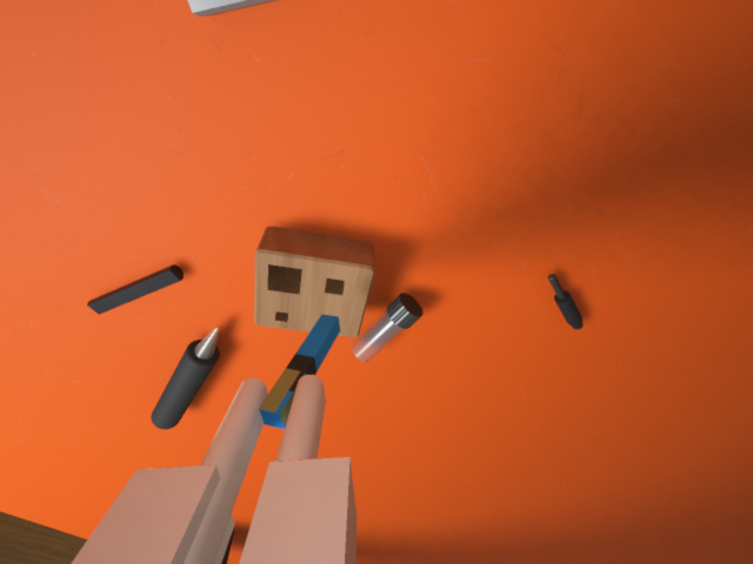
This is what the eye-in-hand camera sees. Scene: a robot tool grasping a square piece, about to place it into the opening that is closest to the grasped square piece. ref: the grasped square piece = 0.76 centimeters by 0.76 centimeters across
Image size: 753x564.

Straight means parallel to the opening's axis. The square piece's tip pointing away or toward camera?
away
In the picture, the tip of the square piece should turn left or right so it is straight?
left
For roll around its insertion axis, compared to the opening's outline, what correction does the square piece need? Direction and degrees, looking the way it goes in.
Clockwise 15°
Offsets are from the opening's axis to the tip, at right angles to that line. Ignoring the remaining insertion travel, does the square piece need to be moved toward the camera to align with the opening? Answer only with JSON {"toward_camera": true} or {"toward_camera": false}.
{"toward_camera": true}
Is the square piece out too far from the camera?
Yes
